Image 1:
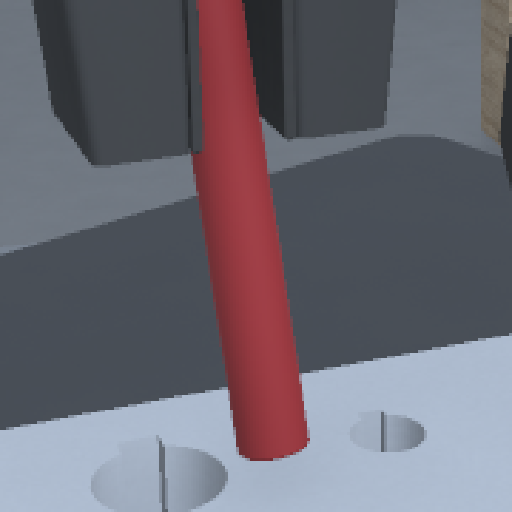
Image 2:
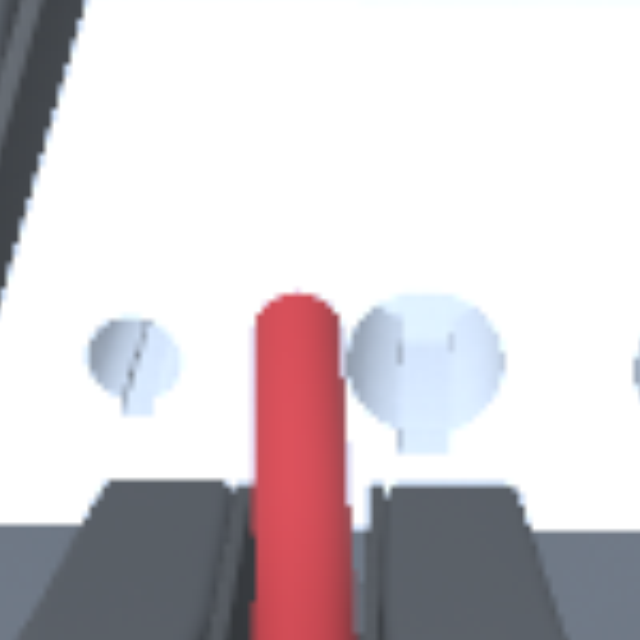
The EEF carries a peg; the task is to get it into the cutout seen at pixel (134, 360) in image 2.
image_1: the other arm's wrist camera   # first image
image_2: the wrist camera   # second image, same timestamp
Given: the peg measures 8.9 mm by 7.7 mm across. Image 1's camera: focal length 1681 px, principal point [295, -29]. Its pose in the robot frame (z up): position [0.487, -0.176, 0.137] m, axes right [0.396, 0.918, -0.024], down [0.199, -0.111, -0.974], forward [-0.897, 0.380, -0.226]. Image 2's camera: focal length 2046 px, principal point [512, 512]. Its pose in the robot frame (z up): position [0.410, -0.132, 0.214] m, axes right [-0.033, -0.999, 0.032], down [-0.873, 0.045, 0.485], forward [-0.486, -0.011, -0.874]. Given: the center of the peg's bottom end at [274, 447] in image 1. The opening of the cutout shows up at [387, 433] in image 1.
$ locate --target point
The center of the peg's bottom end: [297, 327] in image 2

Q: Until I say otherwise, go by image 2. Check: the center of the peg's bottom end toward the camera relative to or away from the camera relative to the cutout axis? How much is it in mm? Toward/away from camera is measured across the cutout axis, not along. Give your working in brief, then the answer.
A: Image 2: tip at [297, 327], cutout at [134, 360]
Image 1: tip at [274, 447], cutout at [387, 433]
Let g be the gap along the axis, d the offset away from image 2's camera, and s the offset to the right in image 2
s ≈ 13.3 mm
In image 2 it looks -7.0 mm out along the axis: 0.44 g + 0.9 d - 0.07 s = -7.0
In image 1 it looks -1.4 mm out along the axis: 0.88 g + 0.47 d - 0.07 s = -1.4
Solving: g = 4.2 mm, d = -8.8 mm
So: Toward, 8.8 mm

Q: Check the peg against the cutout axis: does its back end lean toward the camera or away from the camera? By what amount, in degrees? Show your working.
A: Tip at [297, 327]
30 mm back along its center line: [302, 550]
If it were straight, that would be at [273, 490]
The difference has a component of 56.7 px away from the camera
At about 11.51 px/mm, that's 56.7 / 11.51 = 4.9 mm
Its back end leans asin(4.9 / 30) = 9° that way, so its tip points toward the camera
So: Away, 9 deg

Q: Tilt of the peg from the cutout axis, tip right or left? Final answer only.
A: Left

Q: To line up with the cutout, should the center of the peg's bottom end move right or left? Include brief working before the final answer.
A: Tip at [297, 327], cutout at [134, 360]
Gap along the axis ≈ 4.1 mm
Pushed straight in, it lands at [300, 308]
Its miss has a component of 150.2 px right
Scale that way ≈ 11.26 px/mm
Offset = 150.2 / 11.26 = 13.3 mm
So: Left
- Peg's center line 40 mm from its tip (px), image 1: [215, 73]
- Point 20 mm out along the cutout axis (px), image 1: [385, 265]
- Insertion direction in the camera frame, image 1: [0.02, 0.97, 0.23]
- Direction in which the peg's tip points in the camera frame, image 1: [0.15, 0.99, 0.07]
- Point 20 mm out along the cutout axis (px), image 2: [102, 462]
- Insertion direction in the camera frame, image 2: [-0.03, -0.49, 0.87]
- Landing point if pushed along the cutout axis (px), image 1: [275, 483]

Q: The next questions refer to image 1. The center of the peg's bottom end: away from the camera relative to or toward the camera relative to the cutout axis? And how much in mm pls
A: Toward, 10.2 mm

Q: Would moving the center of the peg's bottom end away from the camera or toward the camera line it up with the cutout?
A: Away

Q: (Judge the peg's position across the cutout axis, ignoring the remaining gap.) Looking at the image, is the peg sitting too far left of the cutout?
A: Yes
